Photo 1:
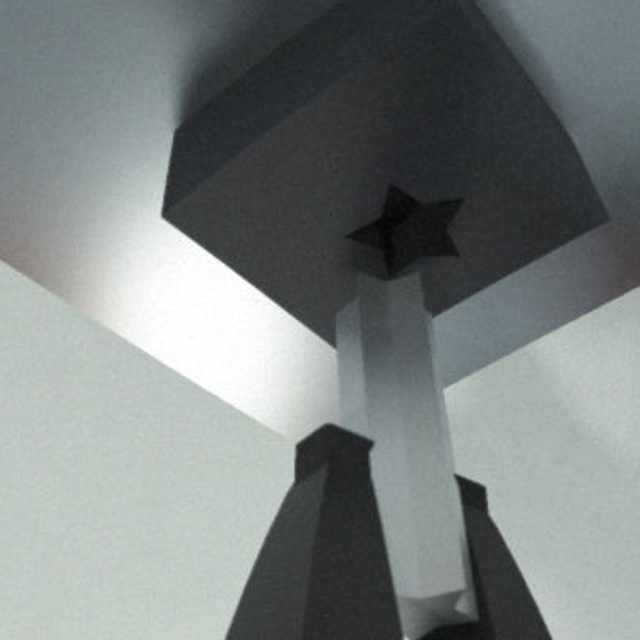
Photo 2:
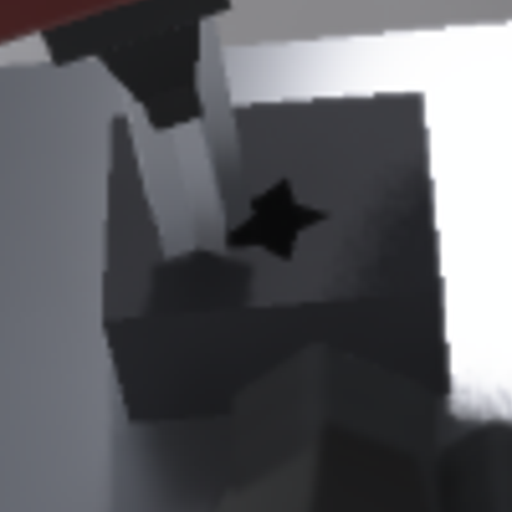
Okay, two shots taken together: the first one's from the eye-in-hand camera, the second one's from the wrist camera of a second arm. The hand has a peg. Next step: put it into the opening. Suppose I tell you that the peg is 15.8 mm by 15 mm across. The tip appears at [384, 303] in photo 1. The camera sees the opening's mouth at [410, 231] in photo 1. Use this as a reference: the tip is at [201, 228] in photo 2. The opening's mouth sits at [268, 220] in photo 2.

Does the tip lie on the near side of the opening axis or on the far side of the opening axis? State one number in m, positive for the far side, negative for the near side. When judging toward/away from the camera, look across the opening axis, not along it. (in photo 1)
0.010
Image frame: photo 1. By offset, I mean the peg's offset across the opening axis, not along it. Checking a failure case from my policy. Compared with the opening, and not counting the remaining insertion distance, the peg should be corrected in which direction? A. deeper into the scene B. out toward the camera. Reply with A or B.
B
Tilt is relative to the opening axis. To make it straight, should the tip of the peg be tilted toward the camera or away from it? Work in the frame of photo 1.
The tip should be tilted 2° toward the camera.
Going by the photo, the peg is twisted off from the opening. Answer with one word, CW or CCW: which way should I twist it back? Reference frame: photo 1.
CW
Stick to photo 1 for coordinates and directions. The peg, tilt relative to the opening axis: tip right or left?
right
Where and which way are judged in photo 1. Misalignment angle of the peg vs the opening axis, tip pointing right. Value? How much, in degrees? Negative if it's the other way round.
2
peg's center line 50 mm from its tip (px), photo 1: [414, 582]
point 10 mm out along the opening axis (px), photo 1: [419, 274]
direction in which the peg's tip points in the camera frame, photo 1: [-0.11, -0.82, 0.56]
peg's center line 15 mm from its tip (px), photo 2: [184, 153]
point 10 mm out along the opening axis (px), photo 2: [260, 174]
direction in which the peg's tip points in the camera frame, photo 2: [0.05, 0.66, 0.75]
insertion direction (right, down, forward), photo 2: [0.03, 0.63, 0.78]
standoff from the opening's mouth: 0.005 m
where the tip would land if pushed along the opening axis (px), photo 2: [205, 251]
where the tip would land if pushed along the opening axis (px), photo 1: [381, 282]
